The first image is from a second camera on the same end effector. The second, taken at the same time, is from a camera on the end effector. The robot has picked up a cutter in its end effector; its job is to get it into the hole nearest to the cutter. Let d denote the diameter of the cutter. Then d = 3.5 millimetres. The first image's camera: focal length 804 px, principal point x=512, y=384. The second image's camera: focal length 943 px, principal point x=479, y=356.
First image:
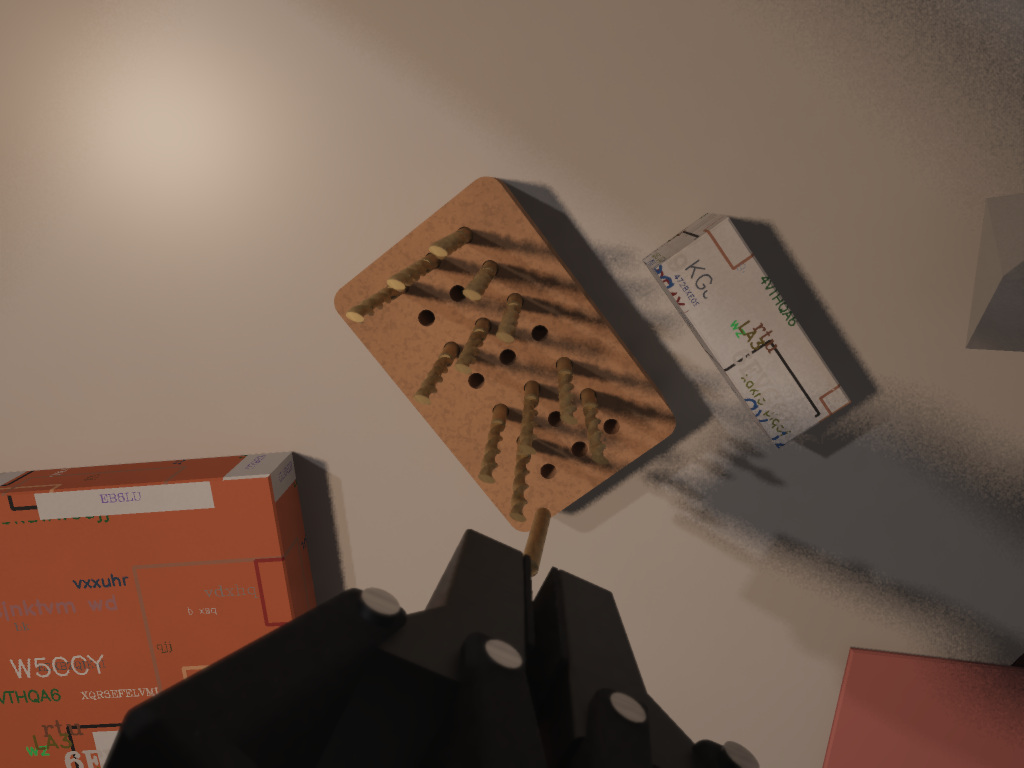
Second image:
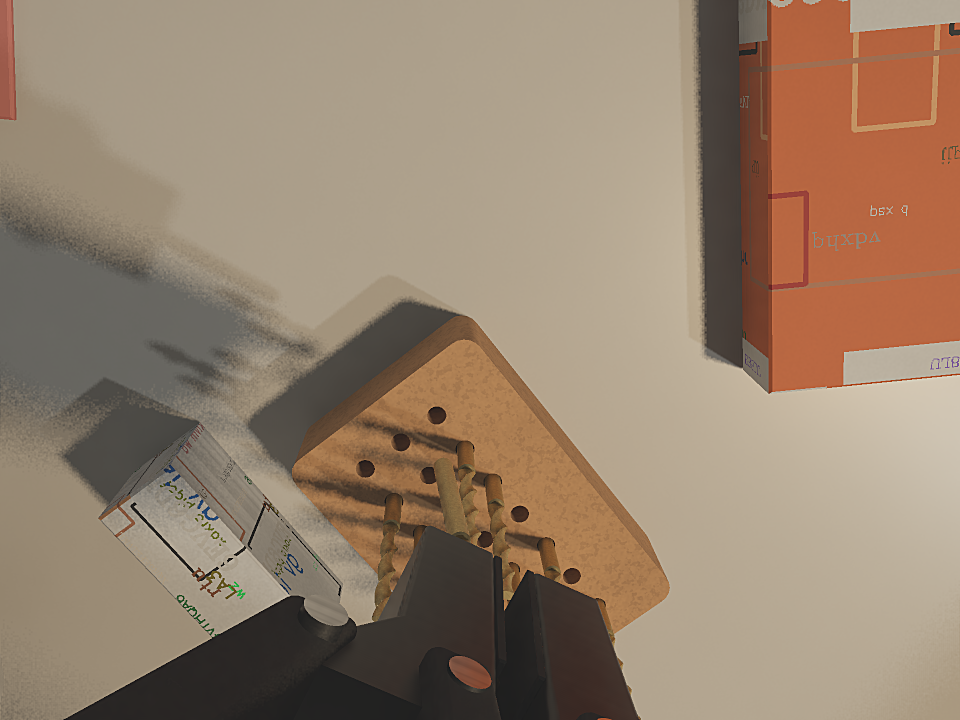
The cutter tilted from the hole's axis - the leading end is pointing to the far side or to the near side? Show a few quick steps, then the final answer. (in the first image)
Leading end at x=543, y=514
20 mm back along its center line: x=533, y=551
If it were straight, that would be at x=542, y=555
The difference has a component of 3.9 px to the near side
At about 4.75 px/mm, that's 3.9 / 4.75 = 0.8 mm
Its back end leans asin(0.8 / 20) = 2° that way, so its leading end points to the far side
Answer: Far side
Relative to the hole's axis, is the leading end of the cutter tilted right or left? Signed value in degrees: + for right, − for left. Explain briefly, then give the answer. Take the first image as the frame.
Leading end at x=543, y=514
20 mm back along its center line: x=533, y=551
If it were straight, that would be at x=542, y=555
The difference has a component of 9.0 px left
At about 5.16 px/mm, that's 9.0 / 5.16 = 1.7 mm
Its back end leans asin(1.7 / 20) = 5° that way, so its leading end points right
Answer: +5
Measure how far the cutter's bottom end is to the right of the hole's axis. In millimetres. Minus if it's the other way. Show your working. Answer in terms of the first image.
Leading end at x=543, y=514, hole at x=548, y=471
Gap along the axis ≈ 27.4 mm
Pushed straight in, it lands at x=543, y=471
Its miss has a component of 4.6 px left
Scale that way ≈ 3.99 px/mm
Offset = 4.6 / 3.99 = 1.2 mm
Answer: -1.2
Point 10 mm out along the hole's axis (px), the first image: x=548, y=485
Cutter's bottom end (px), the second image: x=442, y=465
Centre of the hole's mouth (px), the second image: x=436, y=415
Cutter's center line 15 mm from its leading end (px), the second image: x=451, y=503
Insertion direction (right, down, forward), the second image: [-0.04, -0.28, 0.96]
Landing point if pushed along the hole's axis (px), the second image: x=442, y=415
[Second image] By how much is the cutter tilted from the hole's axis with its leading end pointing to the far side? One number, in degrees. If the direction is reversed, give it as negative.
-2
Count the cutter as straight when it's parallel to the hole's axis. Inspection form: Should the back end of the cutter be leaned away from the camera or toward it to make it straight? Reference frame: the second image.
The back end should be leaned 2° toward the camera.
